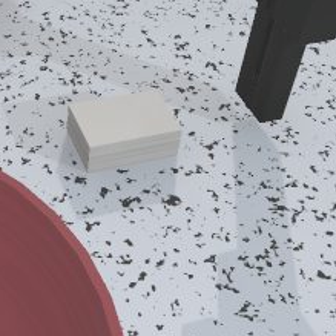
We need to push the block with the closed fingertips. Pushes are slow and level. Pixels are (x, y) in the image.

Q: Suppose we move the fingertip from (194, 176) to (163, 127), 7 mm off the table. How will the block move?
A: It slides, and turns counterclockwise by about 45° (seen from above).
